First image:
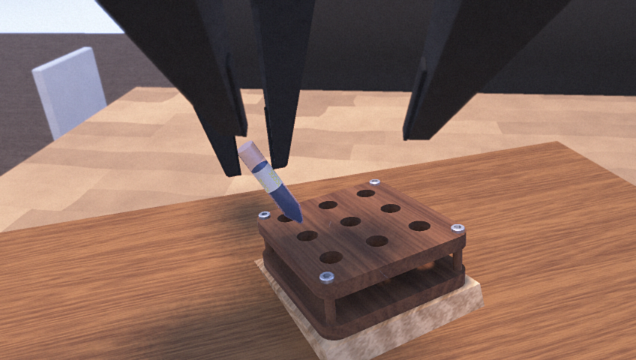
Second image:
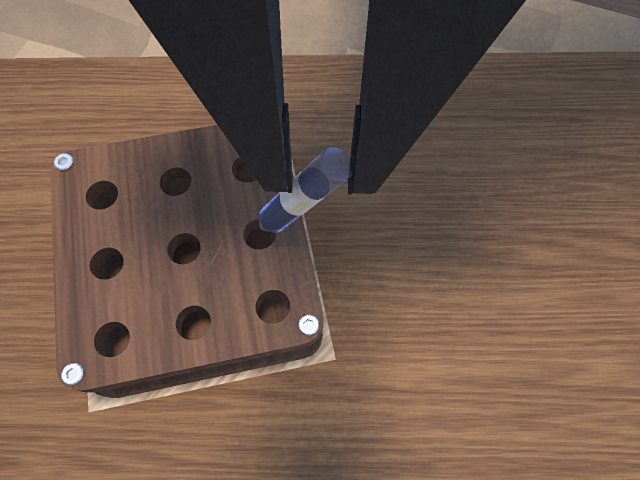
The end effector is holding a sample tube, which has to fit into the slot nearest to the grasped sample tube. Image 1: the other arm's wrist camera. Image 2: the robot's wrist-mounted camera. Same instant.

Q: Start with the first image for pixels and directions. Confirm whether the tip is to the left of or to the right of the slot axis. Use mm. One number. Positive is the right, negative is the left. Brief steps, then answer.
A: Tip at [301, 222], slot at [307, 235]
Gap along the axis ≈ 8.1 mm
Pushed straight in, it lands at [303, 235]
Its miss has a component of 4.0 px to the left
Scale that way ≈ 1.89 px/mm
Offset = 4.0 / 1.89 = 2.1 mm
Answer: -2.1
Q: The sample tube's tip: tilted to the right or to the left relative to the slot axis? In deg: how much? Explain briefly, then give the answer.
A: Tip at [301, 222]
50 mm back along its center line: [245, 148]
If it were straight, that would be at [290, 130]
The difference has a component of 47.0 px to the left
At about 2.08 px/mm, that's 47.0 / 2.08 = 22.6 mm
Its tail end leans asin(22.6 / 50) = 27° that way, so its tip points to the right
Answer: Right, 27 degrees
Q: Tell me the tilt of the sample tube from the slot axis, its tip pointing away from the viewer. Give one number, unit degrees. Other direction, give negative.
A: 4
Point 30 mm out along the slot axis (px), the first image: [301, 183]
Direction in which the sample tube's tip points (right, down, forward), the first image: [0.52, 0.74, 0.42]
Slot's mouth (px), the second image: [259, 234]
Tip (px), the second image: [263, 227]
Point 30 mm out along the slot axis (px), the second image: [249, 196]
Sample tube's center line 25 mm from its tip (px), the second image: [294, 200]
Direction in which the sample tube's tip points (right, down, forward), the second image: [-0.46, 0.29, 0.84]
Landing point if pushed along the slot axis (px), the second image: [265, 235]
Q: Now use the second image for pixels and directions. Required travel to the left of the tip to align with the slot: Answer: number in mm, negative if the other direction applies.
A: 1.8
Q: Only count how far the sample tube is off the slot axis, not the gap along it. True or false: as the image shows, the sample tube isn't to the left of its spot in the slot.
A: True
